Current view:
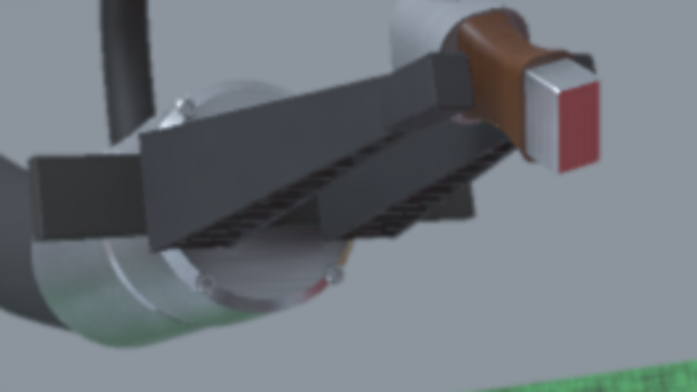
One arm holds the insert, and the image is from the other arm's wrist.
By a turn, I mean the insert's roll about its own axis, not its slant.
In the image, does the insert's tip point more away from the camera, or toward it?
Toward

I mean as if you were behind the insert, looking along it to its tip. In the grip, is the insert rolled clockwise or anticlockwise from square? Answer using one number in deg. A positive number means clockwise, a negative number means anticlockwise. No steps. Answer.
15

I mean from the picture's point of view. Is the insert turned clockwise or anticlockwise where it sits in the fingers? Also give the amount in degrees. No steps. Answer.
15 deg anticlockwise
